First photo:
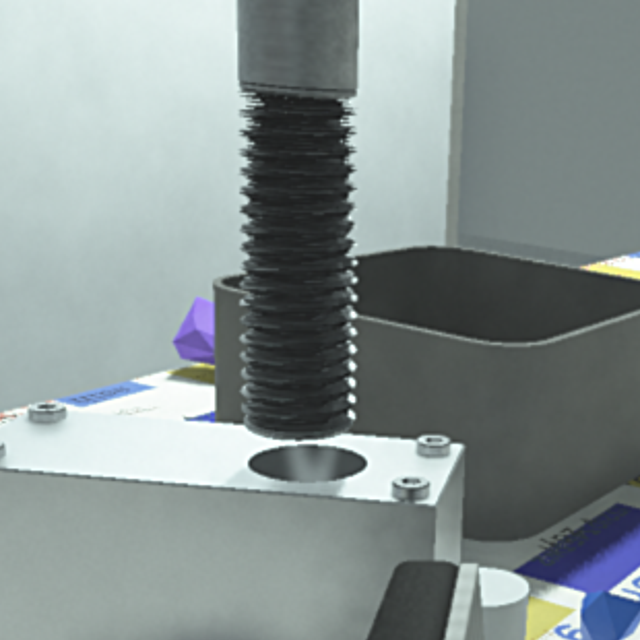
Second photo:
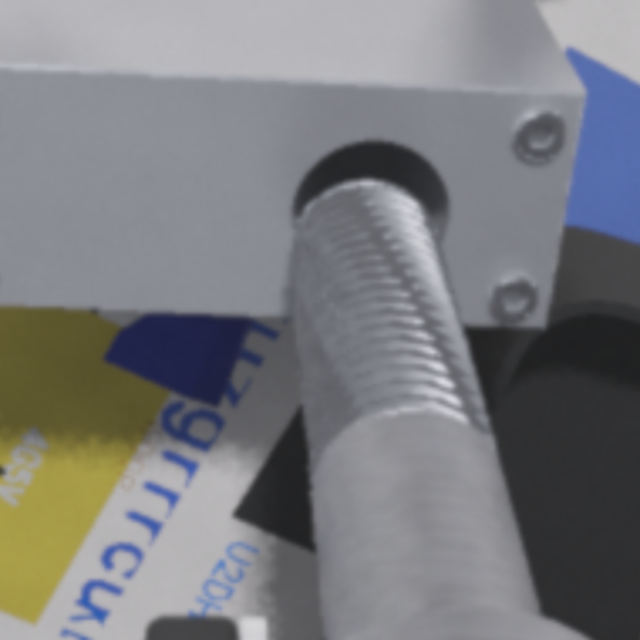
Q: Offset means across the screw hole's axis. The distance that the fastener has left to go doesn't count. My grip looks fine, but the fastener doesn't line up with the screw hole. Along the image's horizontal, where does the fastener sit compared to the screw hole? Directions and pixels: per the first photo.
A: To the left of it.

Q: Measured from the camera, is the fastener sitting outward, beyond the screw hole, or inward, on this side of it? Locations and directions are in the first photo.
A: Inward

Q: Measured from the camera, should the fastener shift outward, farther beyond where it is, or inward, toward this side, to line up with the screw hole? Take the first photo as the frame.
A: Outward

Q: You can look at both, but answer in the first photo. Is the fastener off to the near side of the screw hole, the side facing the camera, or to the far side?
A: near
